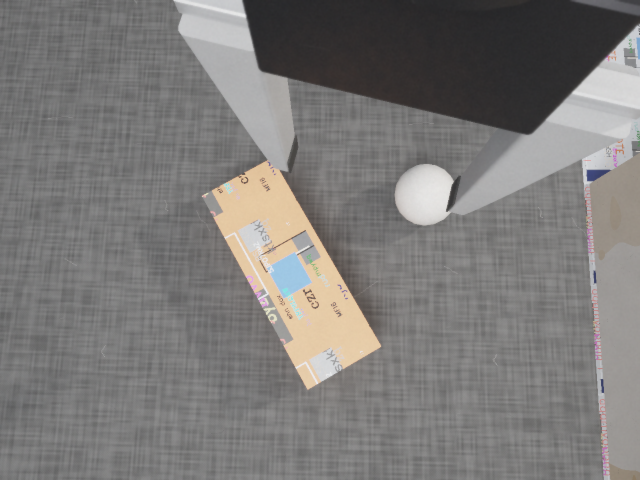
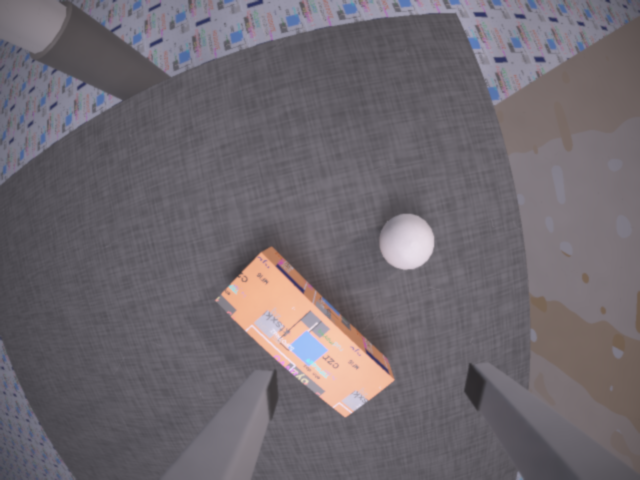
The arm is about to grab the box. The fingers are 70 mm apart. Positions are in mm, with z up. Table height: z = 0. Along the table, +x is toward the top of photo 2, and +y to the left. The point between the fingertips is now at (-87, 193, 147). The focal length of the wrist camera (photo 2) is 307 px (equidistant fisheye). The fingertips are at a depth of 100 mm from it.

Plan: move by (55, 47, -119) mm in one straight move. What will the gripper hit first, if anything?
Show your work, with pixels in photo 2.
Path of the gripper's tip: (375, 385) to (289, 218)
Height above the table: 147 mm to 27 mm
Nothing is in the way.
Answer: Nothing

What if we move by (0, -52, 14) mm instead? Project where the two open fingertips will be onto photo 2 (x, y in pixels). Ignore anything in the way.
(431, 404) and (585, 372)

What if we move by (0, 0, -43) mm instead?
(293, 337) and (433, 334)

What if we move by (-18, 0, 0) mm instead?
(280, 421) and (457, 414)

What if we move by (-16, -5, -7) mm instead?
(295, 406) and (463, 398)

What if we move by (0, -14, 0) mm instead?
(316, 385) and (497, 373)

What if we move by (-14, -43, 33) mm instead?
(408, 476) and (586, 430)

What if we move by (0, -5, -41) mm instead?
(302, 339) and (444, 336)
